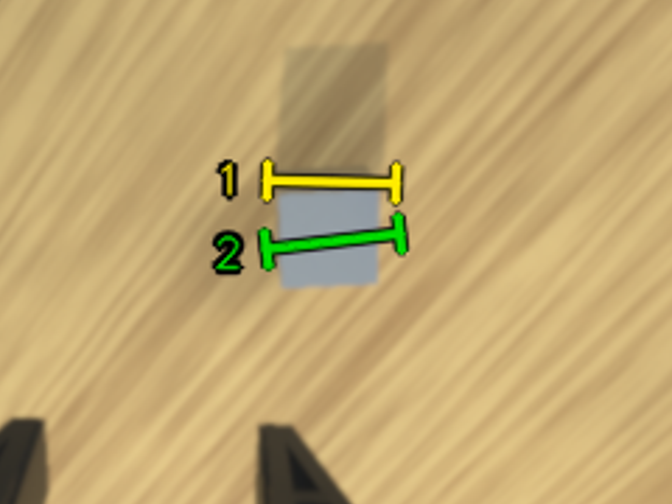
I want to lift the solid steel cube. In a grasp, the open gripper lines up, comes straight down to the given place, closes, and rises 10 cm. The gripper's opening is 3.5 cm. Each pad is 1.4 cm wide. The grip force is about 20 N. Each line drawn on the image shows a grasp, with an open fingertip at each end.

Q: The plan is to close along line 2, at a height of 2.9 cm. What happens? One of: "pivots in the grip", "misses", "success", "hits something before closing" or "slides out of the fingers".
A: misses
